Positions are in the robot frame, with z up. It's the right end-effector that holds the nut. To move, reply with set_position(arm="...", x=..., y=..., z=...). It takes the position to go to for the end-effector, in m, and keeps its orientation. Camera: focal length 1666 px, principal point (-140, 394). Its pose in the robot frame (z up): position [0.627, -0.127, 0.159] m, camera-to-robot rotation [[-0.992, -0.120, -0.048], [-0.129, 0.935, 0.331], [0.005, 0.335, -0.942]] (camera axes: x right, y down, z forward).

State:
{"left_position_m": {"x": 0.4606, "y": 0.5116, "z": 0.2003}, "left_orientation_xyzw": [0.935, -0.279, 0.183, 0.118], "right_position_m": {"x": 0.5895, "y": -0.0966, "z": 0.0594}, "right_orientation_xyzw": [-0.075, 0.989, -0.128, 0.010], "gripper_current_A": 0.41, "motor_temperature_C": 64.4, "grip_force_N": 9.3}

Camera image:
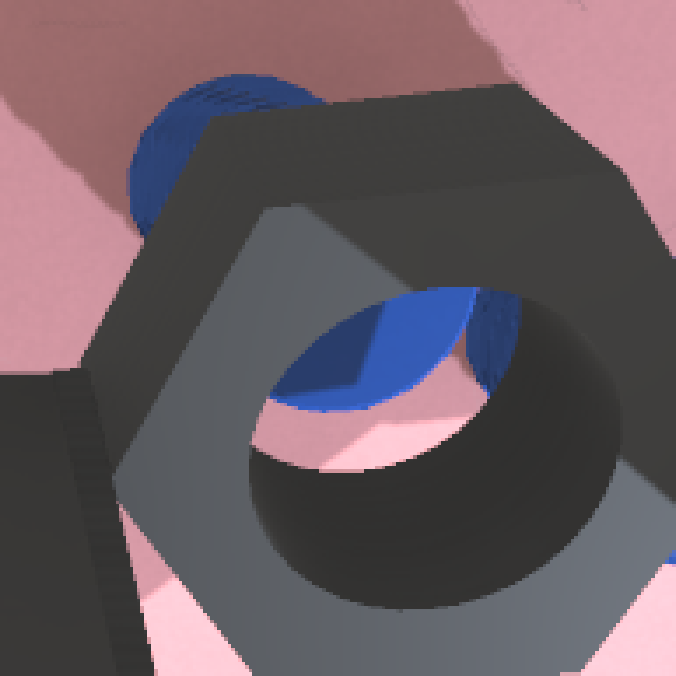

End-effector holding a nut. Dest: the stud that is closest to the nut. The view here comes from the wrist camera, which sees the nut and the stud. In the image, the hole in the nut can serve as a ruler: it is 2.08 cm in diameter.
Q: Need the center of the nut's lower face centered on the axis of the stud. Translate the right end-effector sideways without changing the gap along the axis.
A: set_position(arm="right", x=0.5884, y=-0.0976, z=0.0594)
